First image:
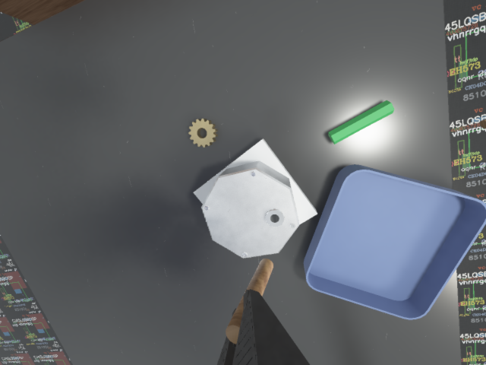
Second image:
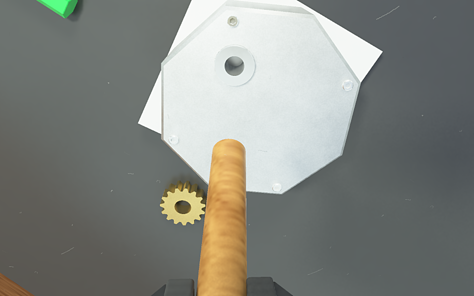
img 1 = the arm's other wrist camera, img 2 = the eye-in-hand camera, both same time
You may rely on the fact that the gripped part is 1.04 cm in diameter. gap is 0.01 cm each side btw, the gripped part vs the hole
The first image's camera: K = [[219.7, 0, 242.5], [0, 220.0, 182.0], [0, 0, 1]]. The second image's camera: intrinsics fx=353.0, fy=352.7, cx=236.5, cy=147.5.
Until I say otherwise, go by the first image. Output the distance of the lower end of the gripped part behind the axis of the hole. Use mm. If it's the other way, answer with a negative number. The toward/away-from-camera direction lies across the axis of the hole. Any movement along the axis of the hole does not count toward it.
-2.2

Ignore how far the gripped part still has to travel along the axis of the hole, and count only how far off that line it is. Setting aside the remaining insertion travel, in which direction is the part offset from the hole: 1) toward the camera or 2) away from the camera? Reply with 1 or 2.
1
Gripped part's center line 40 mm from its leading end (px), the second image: x=223, y=265
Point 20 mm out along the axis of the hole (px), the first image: x=274, y=226
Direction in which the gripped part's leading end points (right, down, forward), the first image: [0.33, -0.17, 0.93]
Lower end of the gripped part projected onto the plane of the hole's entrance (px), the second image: x=233, y=75
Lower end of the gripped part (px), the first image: x=266, y=264
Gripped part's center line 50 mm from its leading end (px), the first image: x=245, y=311

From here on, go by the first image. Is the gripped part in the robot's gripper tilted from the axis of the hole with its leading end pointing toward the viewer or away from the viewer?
Away

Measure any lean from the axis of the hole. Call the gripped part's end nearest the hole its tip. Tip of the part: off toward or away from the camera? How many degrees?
Away, 5°
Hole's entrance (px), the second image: x=234, y=66
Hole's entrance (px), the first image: x=274, y=218
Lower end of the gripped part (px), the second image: x=229, y=152

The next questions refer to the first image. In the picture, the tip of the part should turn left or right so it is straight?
left

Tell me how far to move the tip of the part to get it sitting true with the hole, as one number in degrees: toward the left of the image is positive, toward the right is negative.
10°
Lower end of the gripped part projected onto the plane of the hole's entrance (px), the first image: x=271, y=216
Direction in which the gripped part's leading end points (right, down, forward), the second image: [0.01, -0.62, 0.79]
